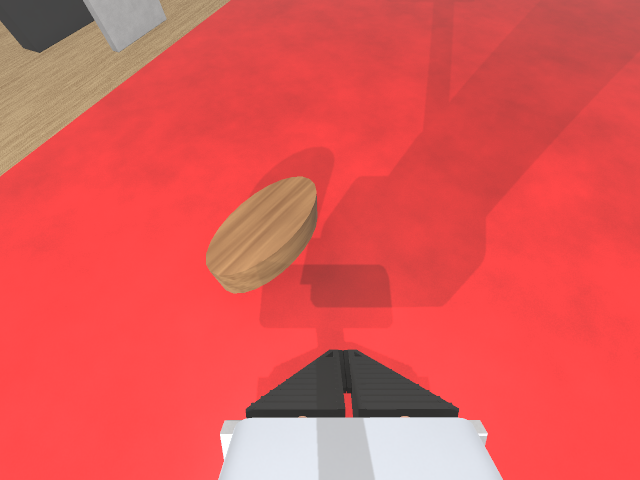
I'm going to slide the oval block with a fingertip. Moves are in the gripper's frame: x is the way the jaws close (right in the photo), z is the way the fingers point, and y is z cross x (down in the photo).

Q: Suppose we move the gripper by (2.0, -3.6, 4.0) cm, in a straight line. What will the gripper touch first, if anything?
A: Nothing

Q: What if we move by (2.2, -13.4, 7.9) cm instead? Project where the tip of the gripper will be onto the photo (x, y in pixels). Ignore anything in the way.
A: (372, 87)
